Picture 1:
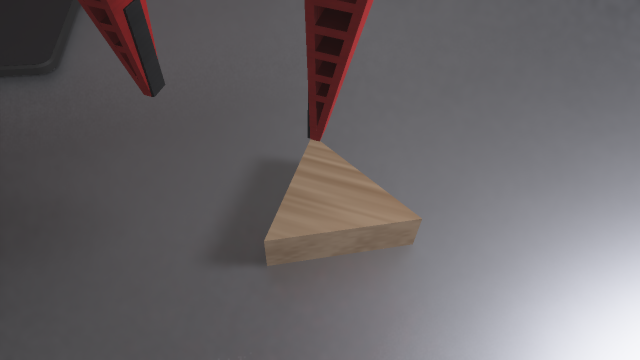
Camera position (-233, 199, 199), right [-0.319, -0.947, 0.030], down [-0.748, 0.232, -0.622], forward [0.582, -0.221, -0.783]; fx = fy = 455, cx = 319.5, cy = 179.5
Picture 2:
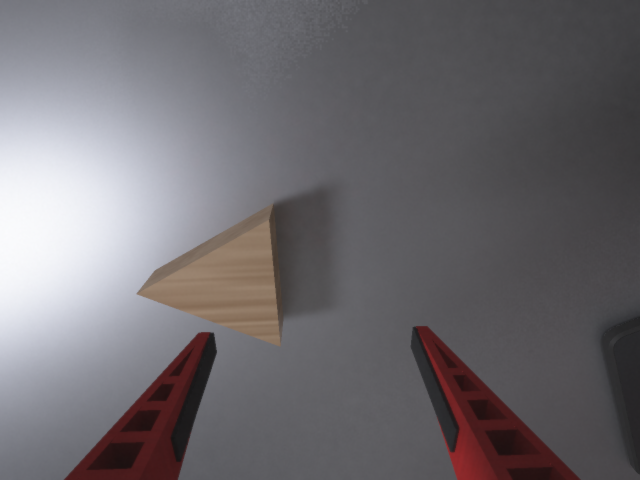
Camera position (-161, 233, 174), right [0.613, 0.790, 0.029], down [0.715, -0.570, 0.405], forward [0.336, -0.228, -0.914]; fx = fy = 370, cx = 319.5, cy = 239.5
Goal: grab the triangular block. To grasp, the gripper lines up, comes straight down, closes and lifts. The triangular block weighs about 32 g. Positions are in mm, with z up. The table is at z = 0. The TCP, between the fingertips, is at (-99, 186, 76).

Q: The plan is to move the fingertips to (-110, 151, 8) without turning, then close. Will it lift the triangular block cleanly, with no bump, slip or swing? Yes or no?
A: No
